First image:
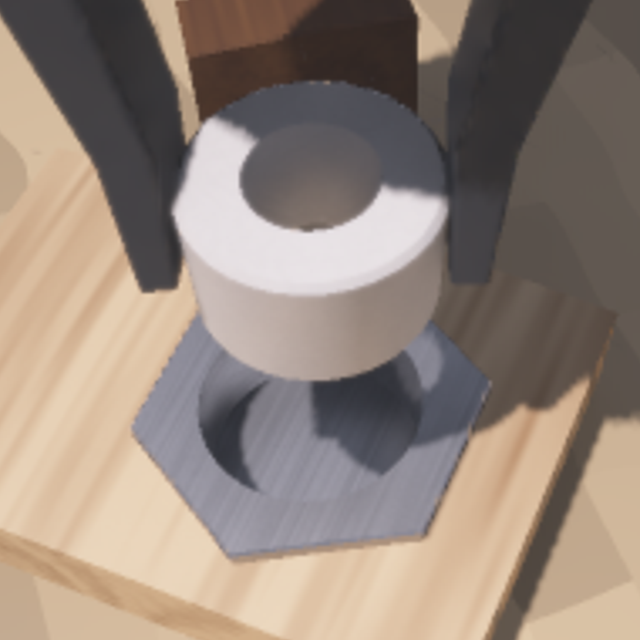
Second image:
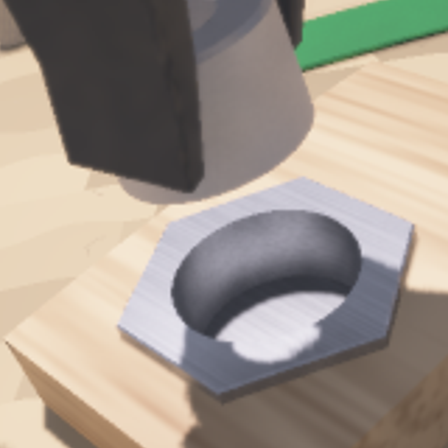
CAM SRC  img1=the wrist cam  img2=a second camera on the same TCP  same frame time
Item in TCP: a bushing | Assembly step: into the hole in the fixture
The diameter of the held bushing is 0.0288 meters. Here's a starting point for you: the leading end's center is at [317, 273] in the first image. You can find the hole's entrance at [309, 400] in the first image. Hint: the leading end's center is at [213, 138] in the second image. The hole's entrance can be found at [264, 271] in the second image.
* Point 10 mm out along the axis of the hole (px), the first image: [304, 361]
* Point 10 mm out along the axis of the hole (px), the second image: [249, 223]
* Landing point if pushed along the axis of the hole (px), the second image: [262, 283]
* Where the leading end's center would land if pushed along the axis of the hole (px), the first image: [329, 396]
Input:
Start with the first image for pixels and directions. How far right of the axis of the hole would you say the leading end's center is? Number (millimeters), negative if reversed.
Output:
2.8
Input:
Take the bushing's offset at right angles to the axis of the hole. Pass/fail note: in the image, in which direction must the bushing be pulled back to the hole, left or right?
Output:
Left
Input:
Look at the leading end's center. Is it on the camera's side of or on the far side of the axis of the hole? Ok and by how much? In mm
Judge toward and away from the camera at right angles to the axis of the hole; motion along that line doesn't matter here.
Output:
Far side, 0.3 mm
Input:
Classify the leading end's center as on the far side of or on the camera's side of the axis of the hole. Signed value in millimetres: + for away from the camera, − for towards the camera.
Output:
0.3
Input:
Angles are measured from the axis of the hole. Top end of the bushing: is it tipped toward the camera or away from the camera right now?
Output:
toward
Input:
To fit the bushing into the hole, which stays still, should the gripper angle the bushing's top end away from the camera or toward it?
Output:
Angle the top end 5 degrees away from the camera.
